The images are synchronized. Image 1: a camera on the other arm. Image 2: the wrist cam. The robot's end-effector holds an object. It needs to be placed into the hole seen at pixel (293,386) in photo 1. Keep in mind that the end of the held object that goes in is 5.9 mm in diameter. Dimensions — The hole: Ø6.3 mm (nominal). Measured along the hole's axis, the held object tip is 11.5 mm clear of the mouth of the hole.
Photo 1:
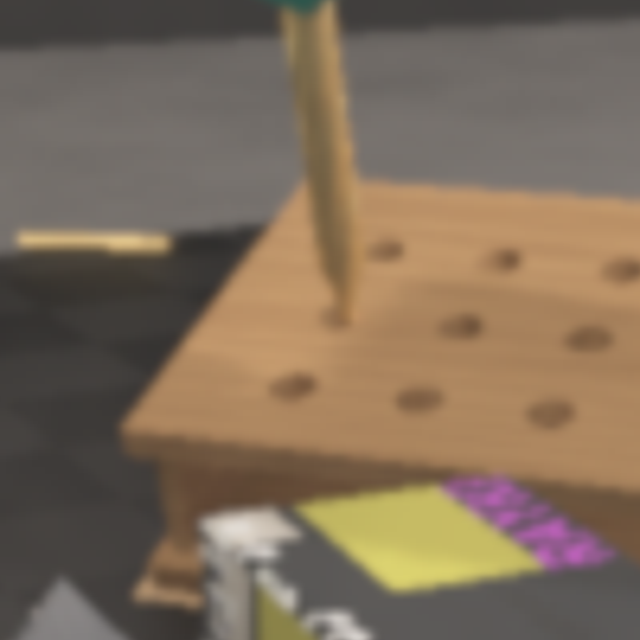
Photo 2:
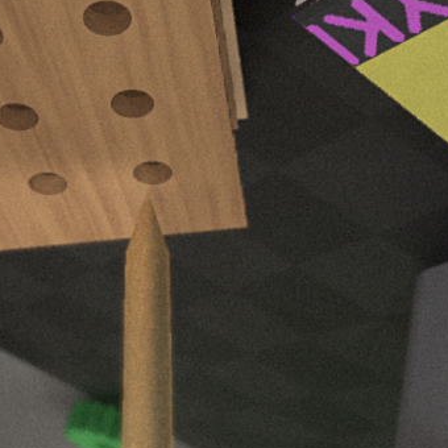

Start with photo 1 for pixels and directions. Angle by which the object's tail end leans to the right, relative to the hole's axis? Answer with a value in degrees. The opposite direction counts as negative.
0
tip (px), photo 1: [349, 320]
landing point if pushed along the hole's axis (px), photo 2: [147, 136]
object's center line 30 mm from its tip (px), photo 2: [147, 412]
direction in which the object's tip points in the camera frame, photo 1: [0.14, 0.85, 0.50]
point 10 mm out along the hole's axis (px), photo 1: [283, 320]
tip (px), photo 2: [147, 200]

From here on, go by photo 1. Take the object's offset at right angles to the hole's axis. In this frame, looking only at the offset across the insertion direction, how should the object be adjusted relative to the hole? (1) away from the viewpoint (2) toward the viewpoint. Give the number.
1

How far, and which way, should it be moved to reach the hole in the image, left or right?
8.2 mm left

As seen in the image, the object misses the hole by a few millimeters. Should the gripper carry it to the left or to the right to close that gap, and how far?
To the left, 8.2 mm
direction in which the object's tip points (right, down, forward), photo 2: [0.00, -0.76, 0.65]
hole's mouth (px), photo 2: [152, 173]
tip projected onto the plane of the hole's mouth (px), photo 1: [359, 397]
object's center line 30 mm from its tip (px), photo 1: [320, 105]

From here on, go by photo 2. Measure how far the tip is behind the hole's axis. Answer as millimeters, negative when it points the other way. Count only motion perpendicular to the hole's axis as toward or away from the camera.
-9.5
